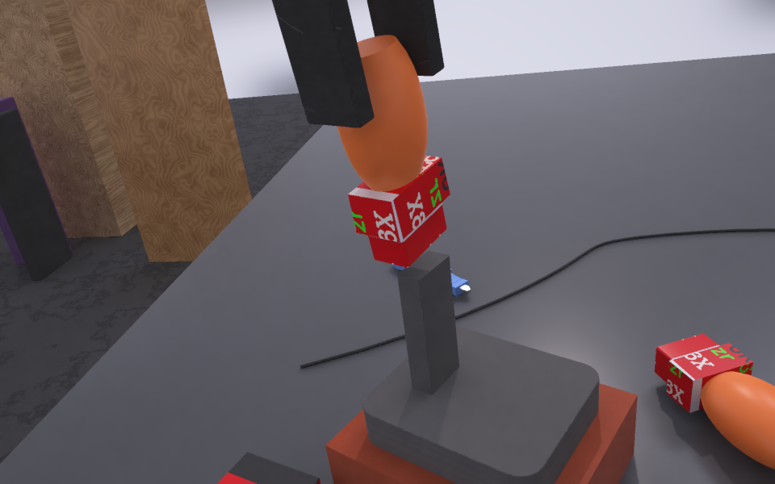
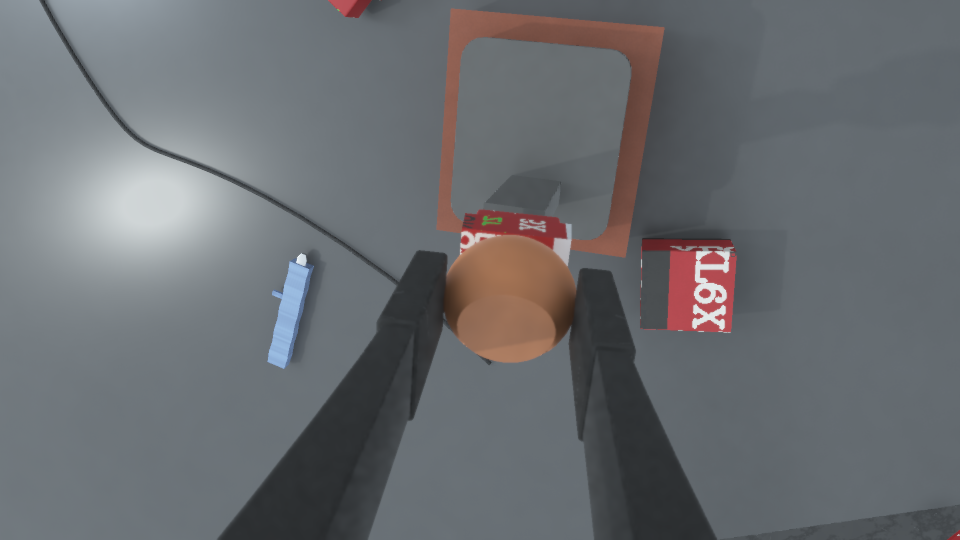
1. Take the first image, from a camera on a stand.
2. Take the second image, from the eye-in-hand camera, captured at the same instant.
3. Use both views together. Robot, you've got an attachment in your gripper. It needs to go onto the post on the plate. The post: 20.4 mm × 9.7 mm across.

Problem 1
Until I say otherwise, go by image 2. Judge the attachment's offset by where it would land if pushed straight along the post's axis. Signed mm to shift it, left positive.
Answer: 3 mm

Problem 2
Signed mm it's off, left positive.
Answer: -3 mm

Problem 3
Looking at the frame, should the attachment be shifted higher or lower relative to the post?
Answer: Higher

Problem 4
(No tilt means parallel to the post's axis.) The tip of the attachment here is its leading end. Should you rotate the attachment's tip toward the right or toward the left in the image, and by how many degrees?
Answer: Toward the right, 8°

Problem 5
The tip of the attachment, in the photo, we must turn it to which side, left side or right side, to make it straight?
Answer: right
